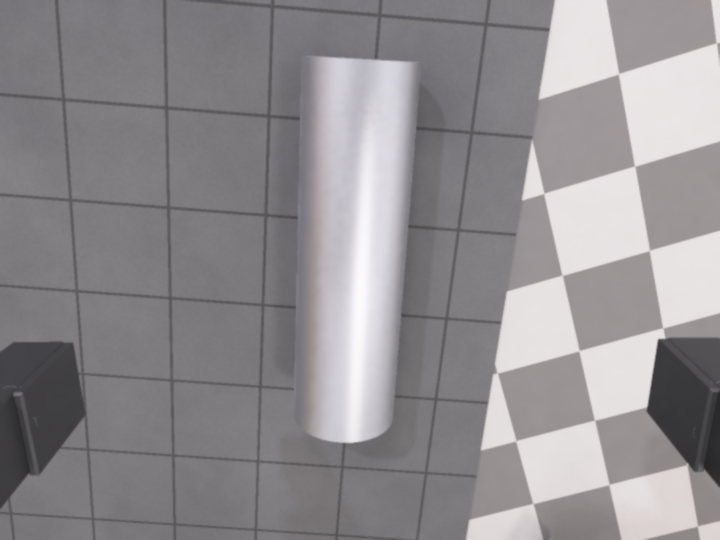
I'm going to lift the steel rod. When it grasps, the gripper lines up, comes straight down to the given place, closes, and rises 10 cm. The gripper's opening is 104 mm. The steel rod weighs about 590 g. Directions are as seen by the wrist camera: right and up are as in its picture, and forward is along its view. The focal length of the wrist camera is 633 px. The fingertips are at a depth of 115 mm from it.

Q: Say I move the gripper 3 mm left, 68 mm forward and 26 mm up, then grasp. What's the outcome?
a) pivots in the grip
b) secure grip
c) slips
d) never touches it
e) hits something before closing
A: b

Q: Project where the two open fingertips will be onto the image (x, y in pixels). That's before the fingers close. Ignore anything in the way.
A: (173, 248) and (533, 245)

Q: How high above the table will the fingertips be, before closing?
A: 9 mm
